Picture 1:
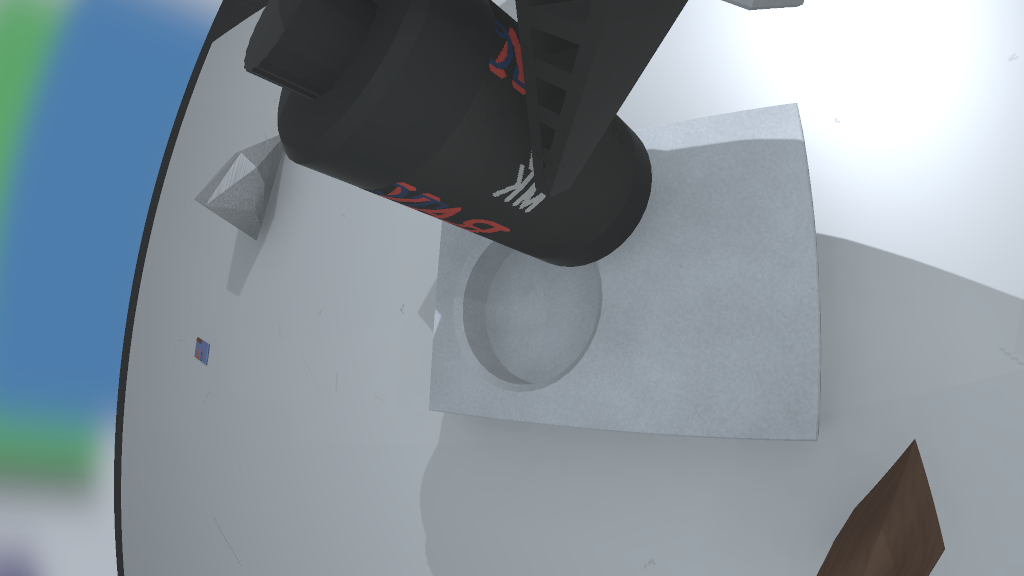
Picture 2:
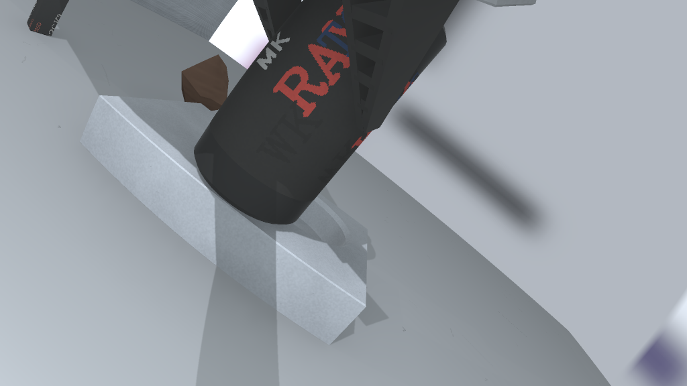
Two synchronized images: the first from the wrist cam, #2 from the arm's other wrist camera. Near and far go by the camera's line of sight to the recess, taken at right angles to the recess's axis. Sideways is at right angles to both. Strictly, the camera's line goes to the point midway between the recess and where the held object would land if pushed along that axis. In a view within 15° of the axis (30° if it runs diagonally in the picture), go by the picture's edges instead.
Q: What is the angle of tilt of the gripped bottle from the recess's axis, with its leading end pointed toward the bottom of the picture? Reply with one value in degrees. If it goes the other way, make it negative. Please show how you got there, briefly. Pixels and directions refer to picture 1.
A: Leading end at (582, 191)
50 mm back along its center line: (452, 109)
If it were straight, that would be at (460, 112)
The difference has a component of 1.9 px toward the top of the picture
At about 4.97 px/mm, that's 1.9 / 4.97 = 0.4 mm
Its rear end leans asin(0.4 / 50) = 0° that way
So: 0
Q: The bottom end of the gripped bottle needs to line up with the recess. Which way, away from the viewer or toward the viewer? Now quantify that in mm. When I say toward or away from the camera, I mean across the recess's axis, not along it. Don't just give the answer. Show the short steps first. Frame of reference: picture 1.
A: Picture 1: leading end at (582, 191), recess at (520, 301)
Picture 2: leading end at (245, 183), recess at (303, 205)
Let g be the gap along the axis, d the offset away from picture 1's camera, and s the offset downward in picture 1
s ≈ -34.6 mm
In picture 1 it looks -8.9 mm out along the axis: 0.58 g + 0.8 d + 0.17 s = -8.9
In picture 2 it looks -6.1 mm out along the axis: 0.96 g - 0.13 d + 0.26 s = -6.1
Solving: g = 2.3 mm, d = -5.4 mm
So: away, 5.4 mm
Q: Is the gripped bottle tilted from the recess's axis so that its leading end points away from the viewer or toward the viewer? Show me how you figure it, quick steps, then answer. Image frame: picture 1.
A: If it were straight, the gripped bottle would be seen about 34° from end-on
It's seen about 38° from end-on
Its rear end leans 38 - 34 = 4° away from the viewer, so its leading end points toward the viewer
So: toward
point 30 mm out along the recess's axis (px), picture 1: (449, 283)
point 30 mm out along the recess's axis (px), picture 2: (347, 147)
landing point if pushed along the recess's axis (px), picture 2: (241, 189)
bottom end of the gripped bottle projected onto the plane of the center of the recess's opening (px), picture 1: (586, 194)
